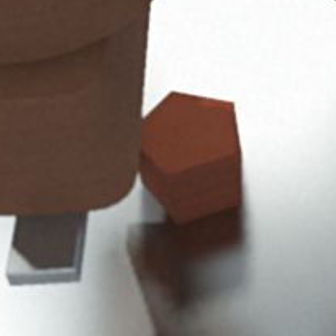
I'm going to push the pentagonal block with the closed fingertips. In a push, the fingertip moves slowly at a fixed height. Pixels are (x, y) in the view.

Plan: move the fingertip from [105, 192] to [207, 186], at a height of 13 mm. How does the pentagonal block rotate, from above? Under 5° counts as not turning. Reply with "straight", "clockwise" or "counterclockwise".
counterclockwise
